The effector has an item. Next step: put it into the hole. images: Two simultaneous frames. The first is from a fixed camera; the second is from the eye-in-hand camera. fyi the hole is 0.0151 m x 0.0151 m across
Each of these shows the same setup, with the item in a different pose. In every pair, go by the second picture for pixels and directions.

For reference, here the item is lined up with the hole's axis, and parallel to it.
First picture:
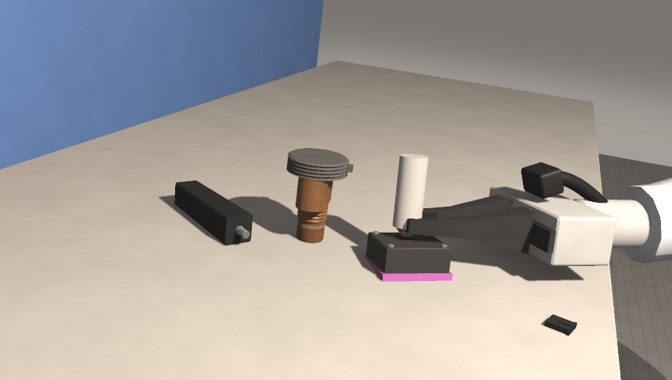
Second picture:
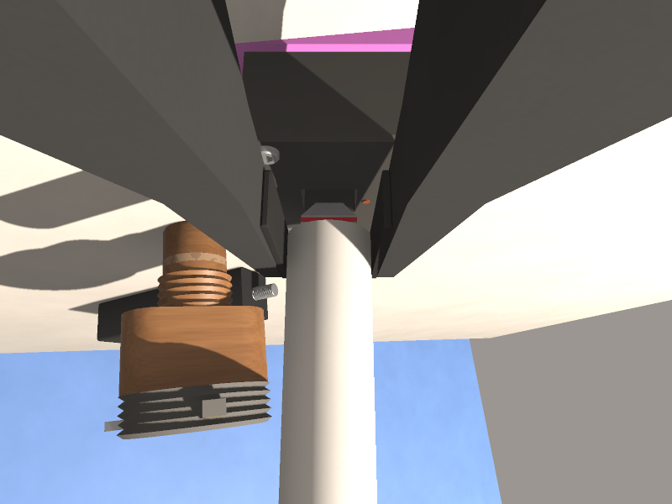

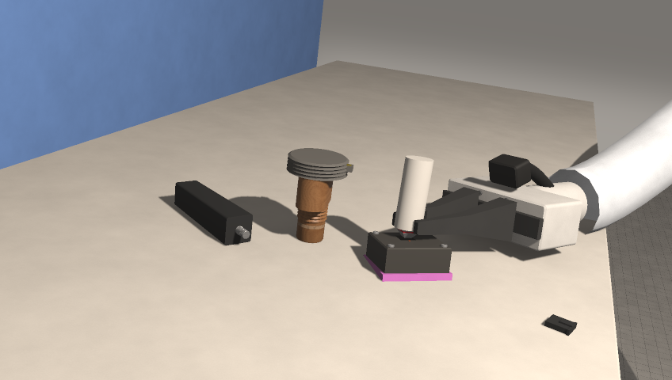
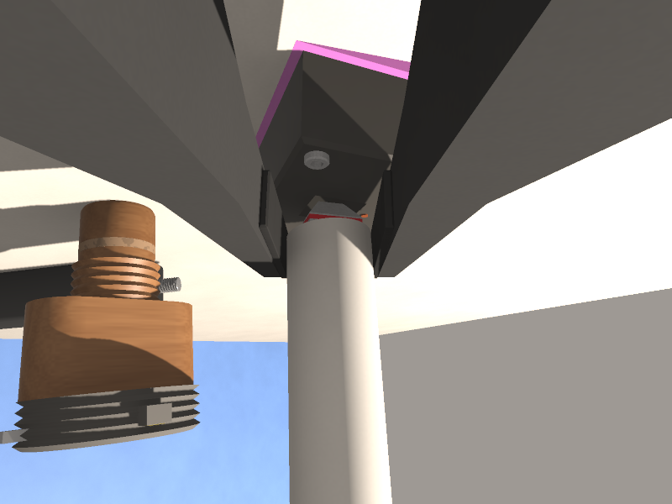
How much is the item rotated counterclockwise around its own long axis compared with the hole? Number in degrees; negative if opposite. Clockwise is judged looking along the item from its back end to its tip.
+2

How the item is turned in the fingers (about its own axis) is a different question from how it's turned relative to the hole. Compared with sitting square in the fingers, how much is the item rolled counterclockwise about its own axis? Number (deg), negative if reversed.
-19
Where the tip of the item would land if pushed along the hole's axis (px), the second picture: (326, 206)
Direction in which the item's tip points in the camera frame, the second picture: [-0.05, -0.94, 0.34]

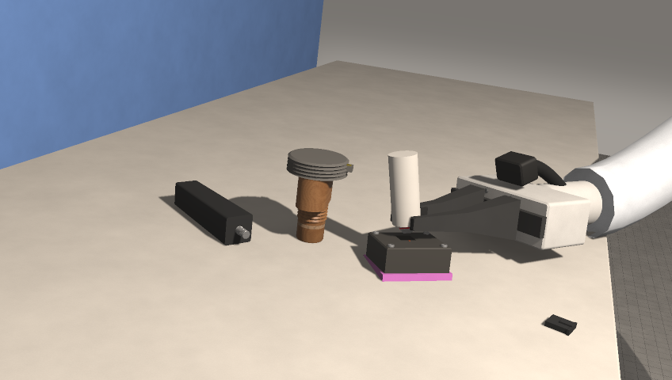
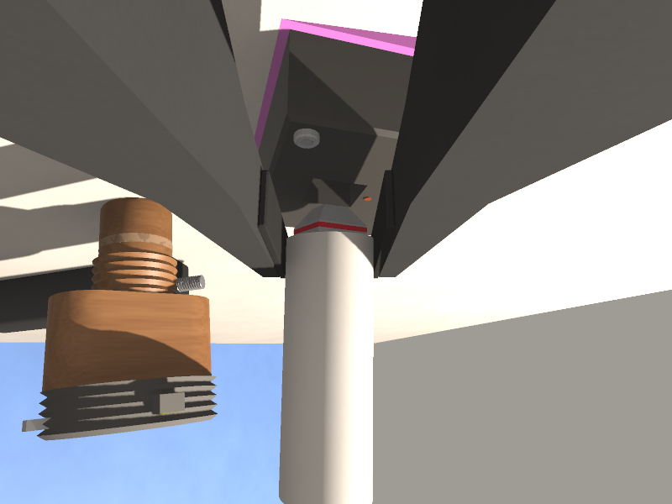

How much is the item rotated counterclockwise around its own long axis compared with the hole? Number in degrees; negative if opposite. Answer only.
-14

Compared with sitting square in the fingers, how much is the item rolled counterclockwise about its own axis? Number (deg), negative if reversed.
-31
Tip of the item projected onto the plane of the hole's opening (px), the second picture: (330, 190)
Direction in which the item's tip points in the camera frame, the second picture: [0.01, -0.99, 0.14]

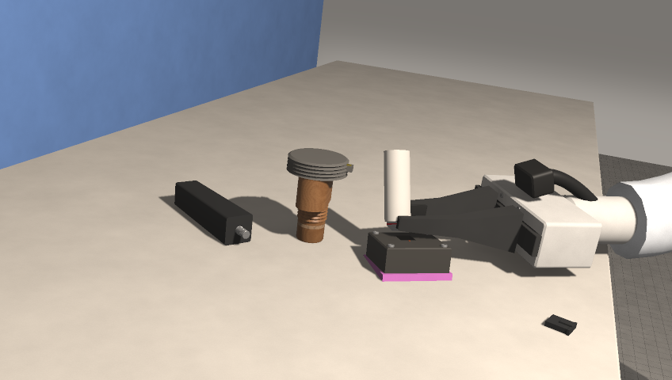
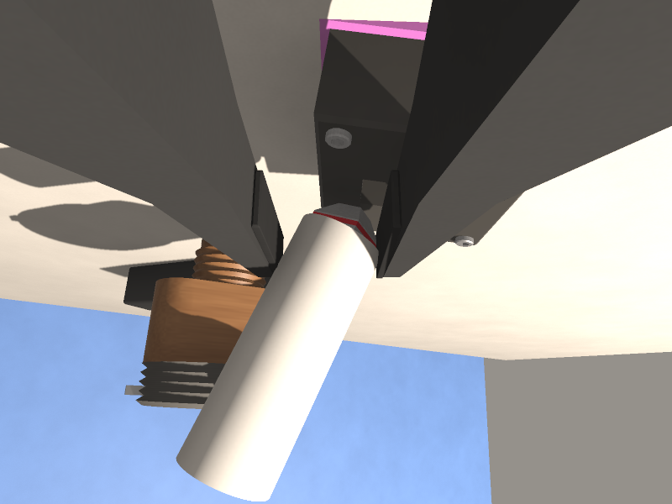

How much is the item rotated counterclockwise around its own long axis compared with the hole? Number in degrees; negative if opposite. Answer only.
+28

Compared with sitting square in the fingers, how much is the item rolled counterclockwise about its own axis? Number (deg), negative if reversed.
+28
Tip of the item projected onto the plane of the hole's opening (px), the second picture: (357, 198)
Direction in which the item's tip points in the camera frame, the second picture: [0.43, -0.86, 0.26]

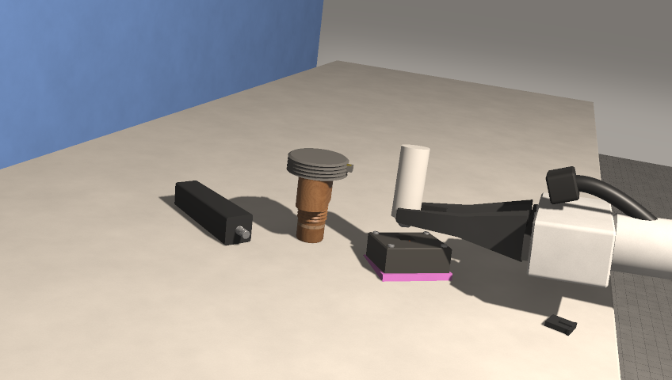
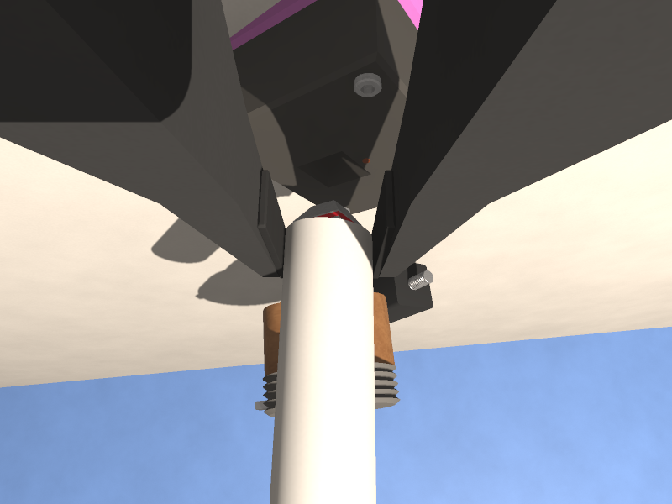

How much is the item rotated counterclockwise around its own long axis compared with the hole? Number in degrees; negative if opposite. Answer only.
-3

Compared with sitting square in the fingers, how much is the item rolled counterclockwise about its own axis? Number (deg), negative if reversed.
+32
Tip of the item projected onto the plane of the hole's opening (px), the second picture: (330, 175)
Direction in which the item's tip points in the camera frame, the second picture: [0.01, -0.93, 0.36]

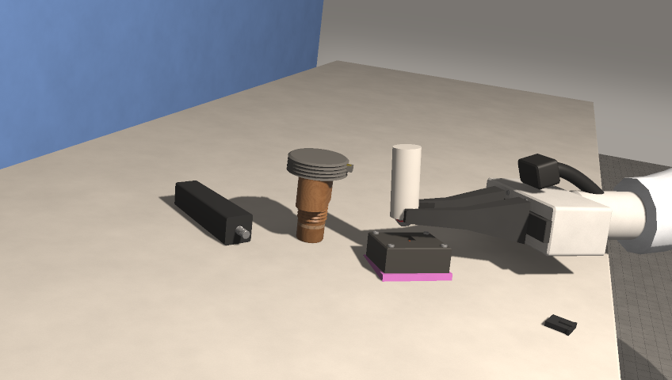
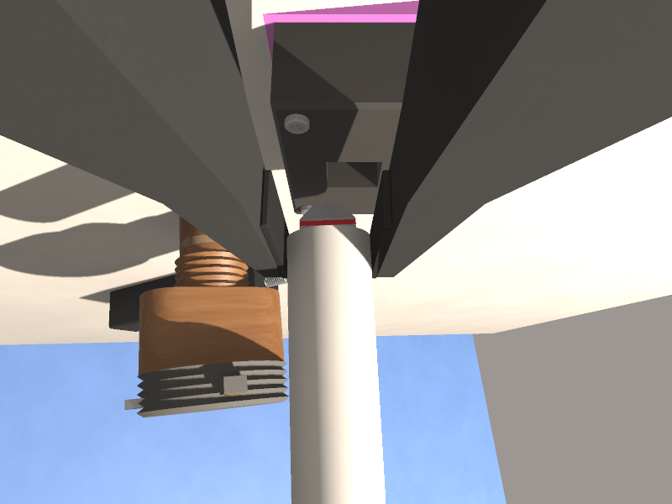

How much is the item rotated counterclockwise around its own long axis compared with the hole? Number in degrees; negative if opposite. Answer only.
0

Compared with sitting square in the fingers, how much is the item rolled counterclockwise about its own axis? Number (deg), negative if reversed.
0
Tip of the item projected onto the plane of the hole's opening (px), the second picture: (327, 175)
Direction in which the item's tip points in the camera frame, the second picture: [-0.04, -0.97, 0.23]
